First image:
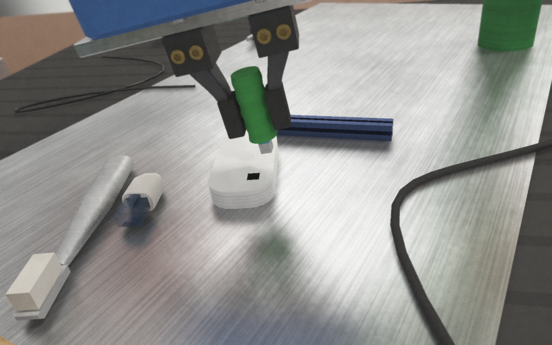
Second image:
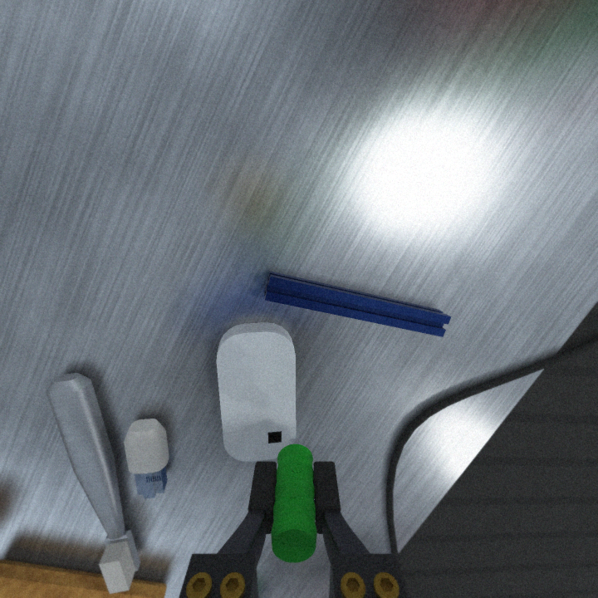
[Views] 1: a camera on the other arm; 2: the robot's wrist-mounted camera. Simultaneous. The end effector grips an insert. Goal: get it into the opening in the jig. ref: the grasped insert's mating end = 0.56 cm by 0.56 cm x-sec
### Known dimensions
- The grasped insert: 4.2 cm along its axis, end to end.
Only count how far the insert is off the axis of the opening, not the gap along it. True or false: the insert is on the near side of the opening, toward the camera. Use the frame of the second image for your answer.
True

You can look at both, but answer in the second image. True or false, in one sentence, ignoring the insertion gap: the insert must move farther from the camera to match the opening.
True, it must move farther from the camera.

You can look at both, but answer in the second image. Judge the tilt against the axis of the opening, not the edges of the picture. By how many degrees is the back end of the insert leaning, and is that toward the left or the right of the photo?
8°, toward the left.

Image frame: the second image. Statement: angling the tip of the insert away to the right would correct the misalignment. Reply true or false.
false

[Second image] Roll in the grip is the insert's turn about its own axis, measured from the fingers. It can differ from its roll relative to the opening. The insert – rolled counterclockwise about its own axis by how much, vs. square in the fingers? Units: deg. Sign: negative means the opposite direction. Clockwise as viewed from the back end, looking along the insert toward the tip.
-6

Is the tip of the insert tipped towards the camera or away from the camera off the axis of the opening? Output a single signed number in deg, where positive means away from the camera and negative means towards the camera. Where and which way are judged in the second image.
1

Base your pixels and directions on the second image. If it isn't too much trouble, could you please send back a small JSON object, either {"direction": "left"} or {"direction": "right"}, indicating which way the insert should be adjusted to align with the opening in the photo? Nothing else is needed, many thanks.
{"direction": "left"}

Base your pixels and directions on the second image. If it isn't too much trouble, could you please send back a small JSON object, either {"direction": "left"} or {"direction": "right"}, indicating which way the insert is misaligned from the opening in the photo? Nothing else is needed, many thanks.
{"direction": "right"}
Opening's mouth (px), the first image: (253, 176)
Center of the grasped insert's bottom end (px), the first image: (267, 150)
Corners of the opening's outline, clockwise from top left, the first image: (247, 173), (259, 172), (258, 179), (246, 180)
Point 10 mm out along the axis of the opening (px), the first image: (250, 159)
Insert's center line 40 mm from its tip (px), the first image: (245, 75)
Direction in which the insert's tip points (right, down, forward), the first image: [0.24, 0.83, 0.51]
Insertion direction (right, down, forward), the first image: [0.10, 0.84, 0.53]
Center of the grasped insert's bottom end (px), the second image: (295, 443)
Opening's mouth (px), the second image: (274, 437)
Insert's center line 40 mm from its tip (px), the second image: (293, 540)
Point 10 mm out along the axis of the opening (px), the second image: (276, 453)
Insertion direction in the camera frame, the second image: [-0.14, -0.30, 0.94]
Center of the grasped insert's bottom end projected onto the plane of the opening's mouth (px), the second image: (292, 425)
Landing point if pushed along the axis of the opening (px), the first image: (270, 169)

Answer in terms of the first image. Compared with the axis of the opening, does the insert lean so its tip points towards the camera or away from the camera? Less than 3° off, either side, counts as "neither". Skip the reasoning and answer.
neither
